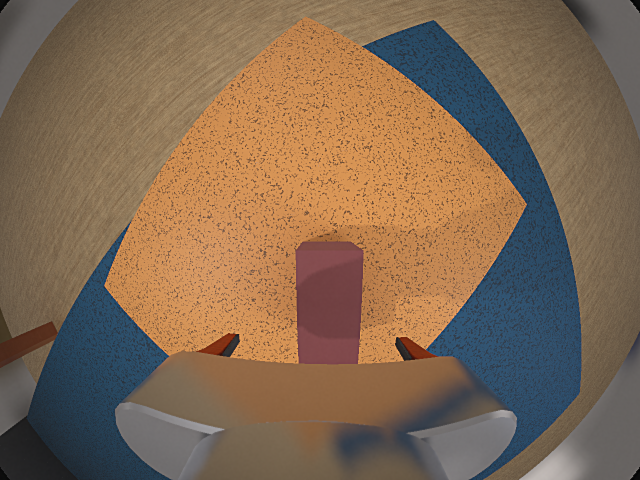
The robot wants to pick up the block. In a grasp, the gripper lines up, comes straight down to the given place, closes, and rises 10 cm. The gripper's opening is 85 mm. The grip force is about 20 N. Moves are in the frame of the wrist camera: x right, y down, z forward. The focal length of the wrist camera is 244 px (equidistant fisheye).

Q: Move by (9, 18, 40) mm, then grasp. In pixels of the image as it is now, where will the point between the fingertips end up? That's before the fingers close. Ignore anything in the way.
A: (331, 342)

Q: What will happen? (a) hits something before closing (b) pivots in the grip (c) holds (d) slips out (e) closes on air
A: c

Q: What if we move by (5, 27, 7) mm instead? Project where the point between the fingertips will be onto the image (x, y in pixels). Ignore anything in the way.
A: (326, 378)

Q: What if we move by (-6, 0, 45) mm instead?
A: (309, 317)

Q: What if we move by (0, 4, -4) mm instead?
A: (317, 353)

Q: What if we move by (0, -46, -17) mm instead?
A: (316, 258)

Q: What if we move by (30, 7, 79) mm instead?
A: (353, 311)

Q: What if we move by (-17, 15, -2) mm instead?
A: (285, 367)

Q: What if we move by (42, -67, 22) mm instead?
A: (388, 219)

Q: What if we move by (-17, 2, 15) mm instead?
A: (289, 335)
